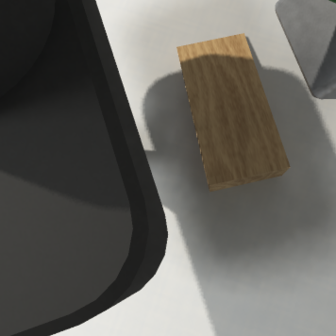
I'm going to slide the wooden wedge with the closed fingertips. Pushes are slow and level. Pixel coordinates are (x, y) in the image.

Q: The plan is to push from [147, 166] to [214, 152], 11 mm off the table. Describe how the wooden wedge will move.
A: It slides, and turns counterclockwise by about 10° (seen from above).
